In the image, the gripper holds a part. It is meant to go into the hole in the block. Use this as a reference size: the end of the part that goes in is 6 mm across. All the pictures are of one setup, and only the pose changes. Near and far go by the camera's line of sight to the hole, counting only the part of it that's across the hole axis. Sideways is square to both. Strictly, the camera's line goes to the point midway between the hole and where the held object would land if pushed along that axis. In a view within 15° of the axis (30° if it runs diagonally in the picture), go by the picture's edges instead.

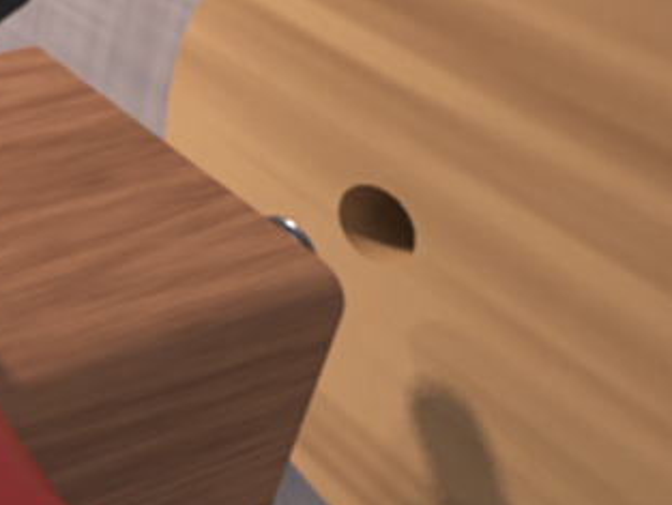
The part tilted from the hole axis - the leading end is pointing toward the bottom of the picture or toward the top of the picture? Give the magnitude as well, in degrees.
0°
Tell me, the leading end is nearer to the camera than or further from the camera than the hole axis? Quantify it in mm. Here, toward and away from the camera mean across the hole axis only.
0 mm

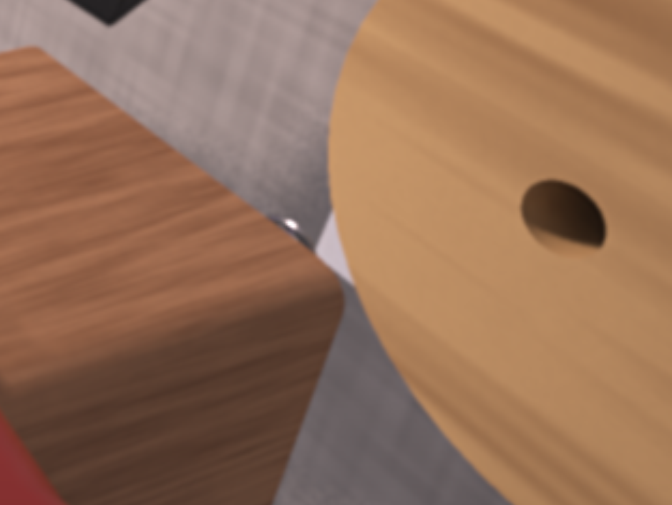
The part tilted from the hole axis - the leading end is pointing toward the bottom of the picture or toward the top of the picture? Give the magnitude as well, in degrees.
2° up
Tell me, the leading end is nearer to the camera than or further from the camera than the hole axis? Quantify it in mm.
3 mm further
